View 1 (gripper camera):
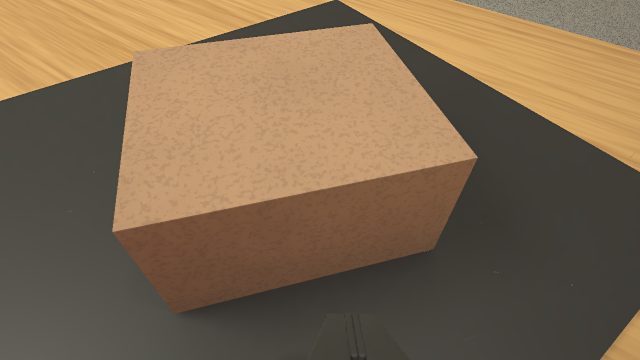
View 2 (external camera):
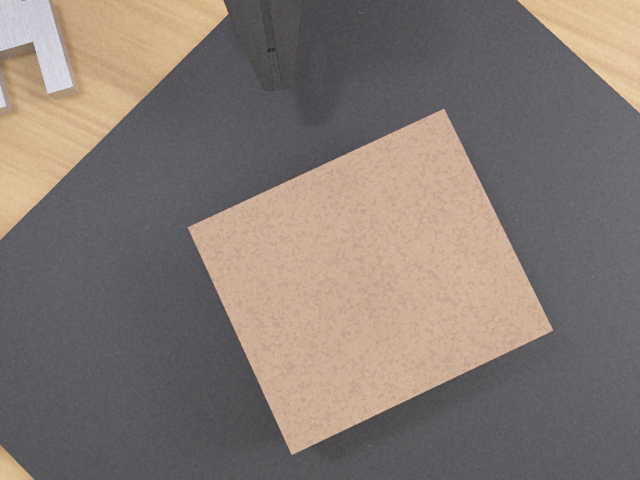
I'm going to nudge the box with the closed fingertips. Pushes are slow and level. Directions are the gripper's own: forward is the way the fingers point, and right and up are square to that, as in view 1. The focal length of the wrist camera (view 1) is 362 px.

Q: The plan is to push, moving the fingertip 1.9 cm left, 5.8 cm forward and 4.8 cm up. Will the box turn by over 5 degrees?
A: No.

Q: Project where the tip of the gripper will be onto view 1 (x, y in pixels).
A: (297, 140)

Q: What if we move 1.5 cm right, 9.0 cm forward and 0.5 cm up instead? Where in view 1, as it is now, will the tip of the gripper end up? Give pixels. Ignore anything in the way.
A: (365, 219)

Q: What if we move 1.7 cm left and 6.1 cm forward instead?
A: (301, 246)

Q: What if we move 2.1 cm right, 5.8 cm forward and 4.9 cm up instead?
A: (391, 138)

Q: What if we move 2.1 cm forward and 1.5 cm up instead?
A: (346, 244)

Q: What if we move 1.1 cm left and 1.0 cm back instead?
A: (309, 340)

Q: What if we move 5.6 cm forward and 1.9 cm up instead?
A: (341, 209)
